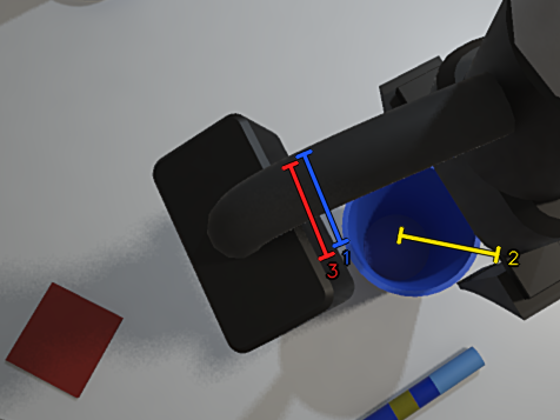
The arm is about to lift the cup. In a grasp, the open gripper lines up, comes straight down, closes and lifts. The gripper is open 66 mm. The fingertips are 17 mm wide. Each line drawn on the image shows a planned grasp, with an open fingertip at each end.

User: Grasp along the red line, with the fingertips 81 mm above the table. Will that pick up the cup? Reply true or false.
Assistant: false
